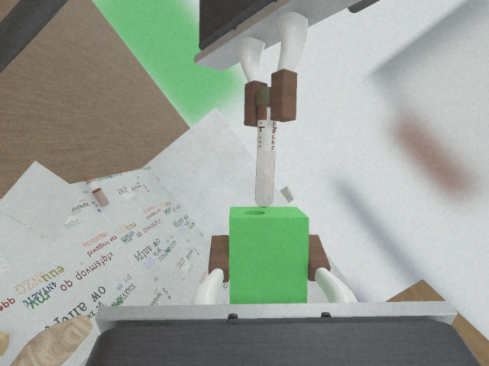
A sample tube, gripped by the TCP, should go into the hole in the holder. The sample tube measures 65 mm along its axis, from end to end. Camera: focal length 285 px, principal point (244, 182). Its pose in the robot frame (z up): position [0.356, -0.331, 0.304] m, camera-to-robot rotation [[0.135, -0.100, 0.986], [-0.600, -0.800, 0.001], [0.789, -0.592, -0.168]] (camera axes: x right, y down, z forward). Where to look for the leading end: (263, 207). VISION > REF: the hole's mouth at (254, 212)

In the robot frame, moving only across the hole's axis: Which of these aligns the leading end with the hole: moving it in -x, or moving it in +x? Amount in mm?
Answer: Can't tell exactly from this view: somewhere between 21.0 mm -x and 11.0 mm -x. I'd look again from closer, or from another side.
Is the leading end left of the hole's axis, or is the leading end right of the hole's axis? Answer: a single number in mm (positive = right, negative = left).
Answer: 4.9
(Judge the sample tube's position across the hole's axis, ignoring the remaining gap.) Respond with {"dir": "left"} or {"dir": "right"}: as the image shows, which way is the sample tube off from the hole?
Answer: {"dir": "right"}
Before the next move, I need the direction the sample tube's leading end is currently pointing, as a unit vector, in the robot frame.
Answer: [0.01, -0.77, -0.63]
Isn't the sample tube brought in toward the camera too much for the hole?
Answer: No
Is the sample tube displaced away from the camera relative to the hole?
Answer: Yes
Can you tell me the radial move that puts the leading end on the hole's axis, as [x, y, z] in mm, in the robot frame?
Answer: [-14.8, 2.2, -2.9]
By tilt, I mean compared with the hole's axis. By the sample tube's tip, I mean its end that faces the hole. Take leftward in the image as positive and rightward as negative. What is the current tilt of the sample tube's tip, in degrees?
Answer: 2°
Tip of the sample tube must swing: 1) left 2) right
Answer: 2
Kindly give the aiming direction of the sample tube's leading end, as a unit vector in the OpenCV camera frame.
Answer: [-0.04, 0.99, 0.12]
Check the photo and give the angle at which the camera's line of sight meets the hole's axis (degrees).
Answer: 78°
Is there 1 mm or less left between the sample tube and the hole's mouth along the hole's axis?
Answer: Yes
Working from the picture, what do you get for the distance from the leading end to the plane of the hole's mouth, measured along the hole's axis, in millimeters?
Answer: 0.2 mm
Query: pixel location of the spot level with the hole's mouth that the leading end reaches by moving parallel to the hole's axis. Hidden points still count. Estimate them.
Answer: (263, 207)
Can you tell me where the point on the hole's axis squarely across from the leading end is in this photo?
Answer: (254, 212)
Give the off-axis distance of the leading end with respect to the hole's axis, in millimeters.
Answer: 15.3 mm
